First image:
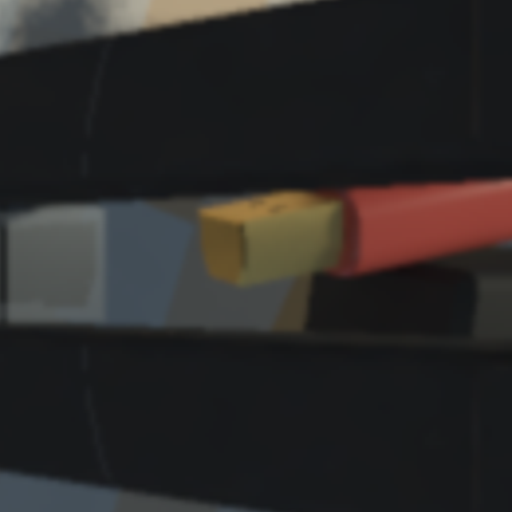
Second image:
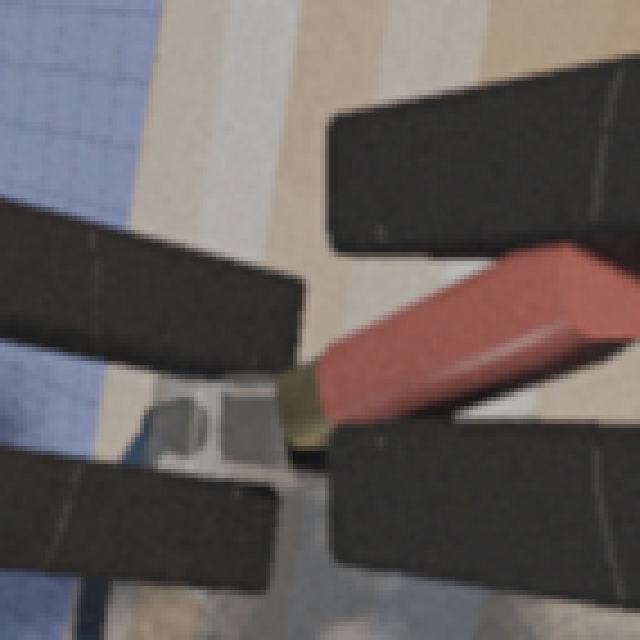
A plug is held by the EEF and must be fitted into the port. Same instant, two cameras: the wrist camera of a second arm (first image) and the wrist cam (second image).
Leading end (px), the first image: (221,249)
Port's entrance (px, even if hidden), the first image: (64,264)
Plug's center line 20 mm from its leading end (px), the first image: (385,215)
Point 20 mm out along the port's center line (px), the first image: (199,265)
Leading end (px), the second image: (310,411)
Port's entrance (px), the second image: (312,435)
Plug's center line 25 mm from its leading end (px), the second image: (438,358)
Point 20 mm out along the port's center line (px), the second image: (440,443)
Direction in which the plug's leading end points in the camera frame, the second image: [-0.35, 0.21, 0.91]
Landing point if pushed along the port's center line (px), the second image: (239,407)
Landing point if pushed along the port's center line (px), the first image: (137,248)
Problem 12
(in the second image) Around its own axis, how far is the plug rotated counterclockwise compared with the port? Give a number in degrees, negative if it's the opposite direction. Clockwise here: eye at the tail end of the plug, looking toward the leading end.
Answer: 9.5
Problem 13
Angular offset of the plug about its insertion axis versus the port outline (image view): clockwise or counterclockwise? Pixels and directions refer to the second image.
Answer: counterclockwise
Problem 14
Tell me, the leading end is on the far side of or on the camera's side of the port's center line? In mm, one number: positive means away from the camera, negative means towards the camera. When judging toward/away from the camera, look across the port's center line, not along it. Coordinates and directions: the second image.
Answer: -10.8
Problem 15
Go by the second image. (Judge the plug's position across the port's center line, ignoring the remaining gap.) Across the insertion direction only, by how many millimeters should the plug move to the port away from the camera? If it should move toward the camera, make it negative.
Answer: +10.8 mm
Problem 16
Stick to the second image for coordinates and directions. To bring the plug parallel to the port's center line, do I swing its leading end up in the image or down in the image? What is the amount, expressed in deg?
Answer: 12.2° up
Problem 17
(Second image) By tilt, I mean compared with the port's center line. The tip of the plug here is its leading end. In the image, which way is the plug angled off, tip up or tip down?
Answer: Tip down
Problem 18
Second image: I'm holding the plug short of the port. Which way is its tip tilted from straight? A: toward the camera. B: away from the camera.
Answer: B
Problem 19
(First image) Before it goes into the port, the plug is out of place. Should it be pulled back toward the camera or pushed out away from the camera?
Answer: Pushed out
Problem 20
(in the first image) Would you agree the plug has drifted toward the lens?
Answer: Yes
